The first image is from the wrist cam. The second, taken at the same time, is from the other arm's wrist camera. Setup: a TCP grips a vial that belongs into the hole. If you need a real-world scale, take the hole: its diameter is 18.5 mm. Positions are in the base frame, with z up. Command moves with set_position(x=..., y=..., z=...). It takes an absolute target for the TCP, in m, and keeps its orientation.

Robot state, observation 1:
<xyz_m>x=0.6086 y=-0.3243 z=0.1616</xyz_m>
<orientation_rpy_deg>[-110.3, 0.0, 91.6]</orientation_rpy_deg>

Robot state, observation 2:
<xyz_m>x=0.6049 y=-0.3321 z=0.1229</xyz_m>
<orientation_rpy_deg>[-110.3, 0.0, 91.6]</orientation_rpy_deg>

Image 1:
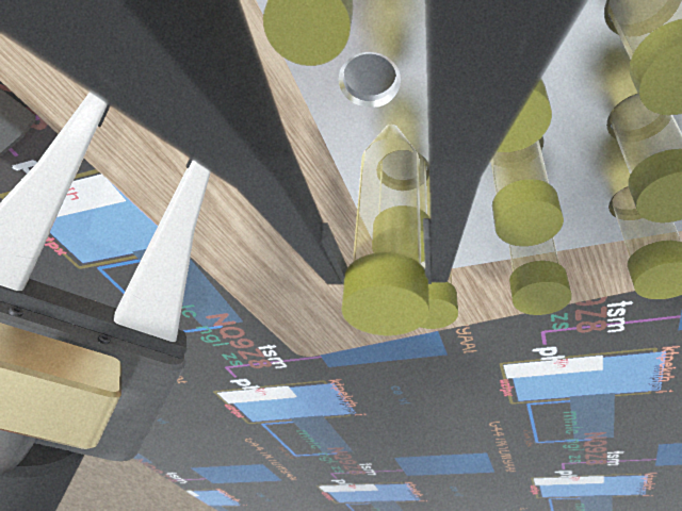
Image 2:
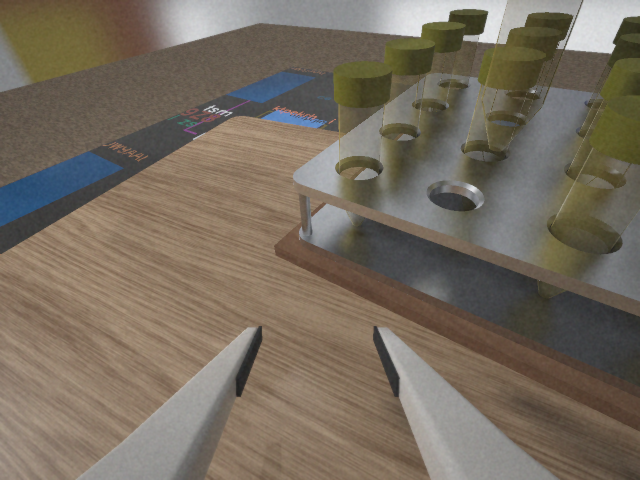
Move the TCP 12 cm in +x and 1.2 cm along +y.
set_position(x=0.7249, y=-0.3201, z=0.1229)
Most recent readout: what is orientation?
[-110.3, 0.0, 91.6]
